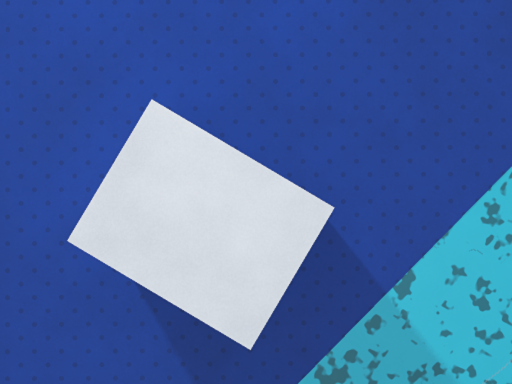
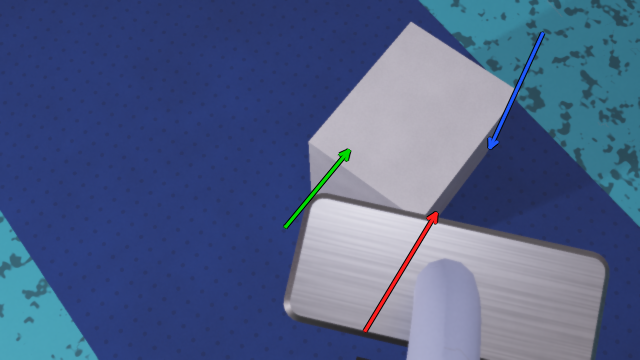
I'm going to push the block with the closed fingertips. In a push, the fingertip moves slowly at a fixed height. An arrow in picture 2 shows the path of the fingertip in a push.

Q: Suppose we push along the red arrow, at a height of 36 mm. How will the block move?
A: It slides, and turns counterclockwise by about 20° (seen from above).
